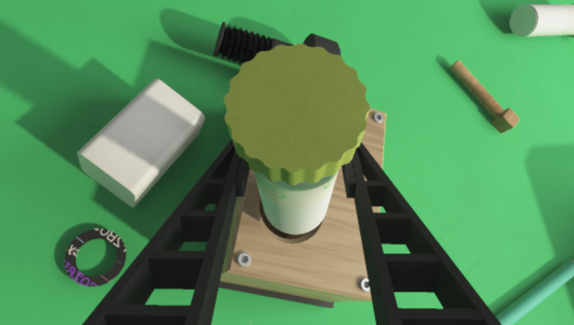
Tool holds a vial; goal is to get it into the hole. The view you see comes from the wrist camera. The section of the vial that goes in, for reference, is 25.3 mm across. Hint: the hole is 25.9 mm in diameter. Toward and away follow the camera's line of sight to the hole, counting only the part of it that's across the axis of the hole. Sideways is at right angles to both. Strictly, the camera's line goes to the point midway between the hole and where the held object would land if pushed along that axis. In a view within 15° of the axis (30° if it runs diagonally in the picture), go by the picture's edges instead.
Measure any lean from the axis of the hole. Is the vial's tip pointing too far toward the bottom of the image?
Yes
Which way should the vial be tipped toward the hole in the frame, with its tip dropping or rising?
rising
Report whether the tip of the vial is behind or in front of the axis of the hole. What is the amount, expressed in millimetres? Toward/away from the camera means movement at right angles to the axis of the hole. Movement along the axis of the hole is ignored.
0.9 mm in front
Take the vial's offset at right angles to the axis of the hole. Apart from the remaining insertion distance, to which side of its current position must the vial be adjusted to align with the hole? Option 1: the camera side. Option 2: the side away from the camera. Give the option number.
2
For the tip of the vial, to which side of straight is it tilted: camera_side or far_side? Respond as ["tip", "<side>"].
["tip", "far_side"]
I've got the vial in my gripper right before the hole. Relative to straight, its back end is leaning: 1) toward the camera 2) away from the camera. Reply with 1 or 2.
1
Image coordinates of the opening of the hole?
(291, 206)
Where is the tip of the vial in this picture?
(295, 202)
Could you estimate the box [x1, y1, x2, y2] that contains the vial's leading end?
[266, 175, 324, 231]
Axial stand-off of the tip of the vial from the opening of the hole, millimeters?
7.6 mm
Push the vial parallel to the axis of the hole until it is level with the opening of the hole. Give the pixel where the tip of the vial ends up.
(288, 206)
